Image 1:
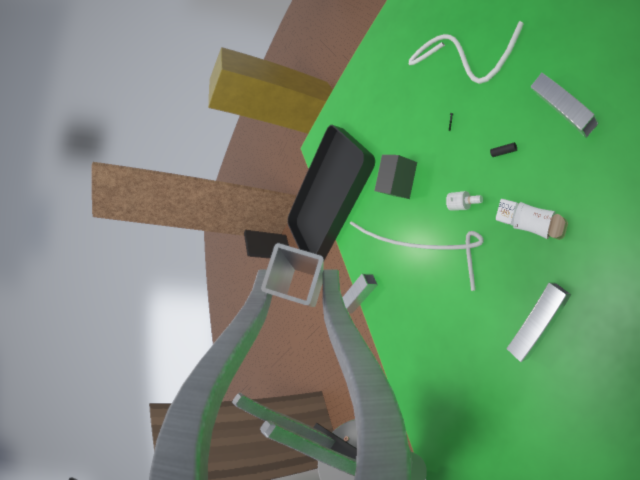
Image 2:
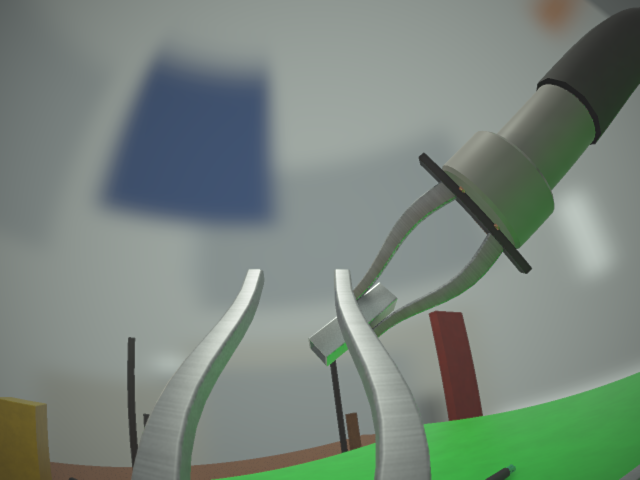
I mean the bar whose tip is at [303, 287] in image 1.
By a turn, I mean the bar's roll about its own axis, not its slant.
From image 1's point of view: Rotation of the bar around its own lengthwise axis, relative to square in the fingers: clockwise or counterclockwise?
clockwise
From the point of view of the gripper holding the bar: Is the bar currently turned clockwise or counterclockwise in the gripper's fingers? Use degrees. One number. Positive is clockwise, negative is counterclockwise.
17
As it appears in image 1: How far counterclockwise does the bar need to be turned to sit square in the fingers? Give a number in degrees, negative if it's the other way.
17
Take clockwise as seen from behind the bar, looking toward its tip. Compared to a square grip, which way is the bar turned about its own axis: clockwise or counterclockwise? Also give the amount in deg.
17° clockwise
